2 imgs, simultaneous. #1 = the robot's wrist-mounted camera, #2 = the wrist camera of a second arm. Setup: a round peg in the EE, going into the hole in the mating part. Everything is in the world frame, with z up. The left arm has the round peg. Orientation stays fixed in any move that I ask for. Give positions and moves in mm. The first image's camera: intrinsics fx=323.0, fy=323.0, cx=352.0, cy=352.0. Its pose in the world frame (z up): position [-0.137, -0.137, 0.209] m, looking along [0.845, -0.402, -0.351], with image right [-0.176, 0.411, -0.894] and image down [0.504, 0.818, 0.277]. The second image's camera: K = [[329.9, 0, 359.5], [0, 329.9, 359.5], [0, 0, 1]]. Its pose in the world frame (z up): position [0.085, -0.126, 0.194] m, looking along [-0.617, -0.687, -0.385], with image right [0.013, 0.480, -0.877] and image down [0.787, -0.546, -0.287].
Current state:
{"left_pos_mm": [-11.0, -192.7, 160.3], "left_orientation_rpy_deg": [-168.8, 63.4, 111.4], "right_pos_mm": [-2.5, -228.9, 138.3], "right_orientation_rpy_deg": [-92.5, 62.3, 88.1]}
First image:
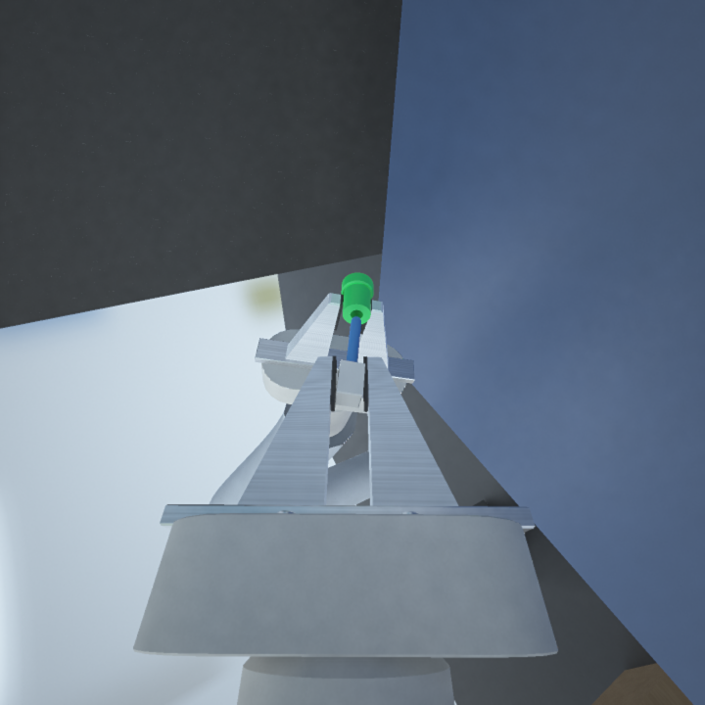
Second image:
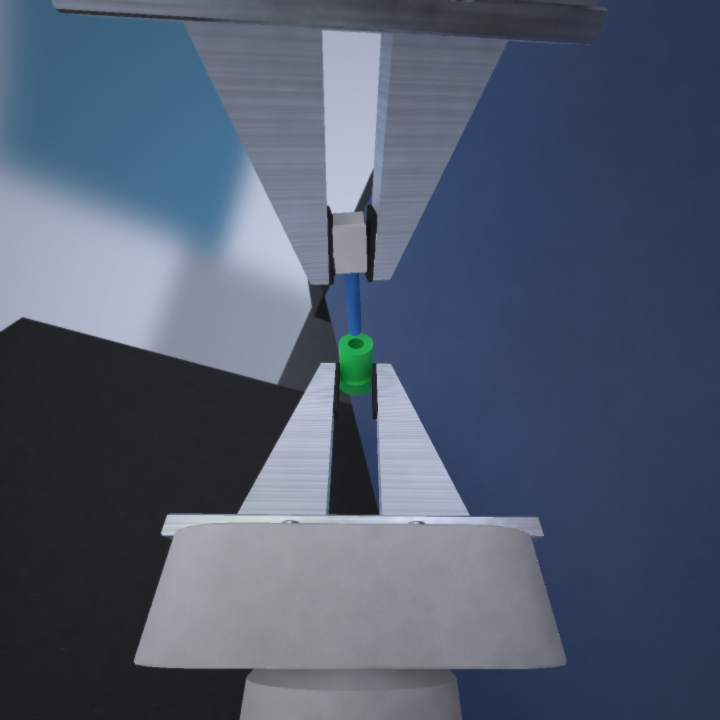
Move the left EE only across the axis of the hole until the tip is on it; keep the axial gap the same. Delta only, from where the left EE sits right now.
[1.3, 0.3, -0.1]
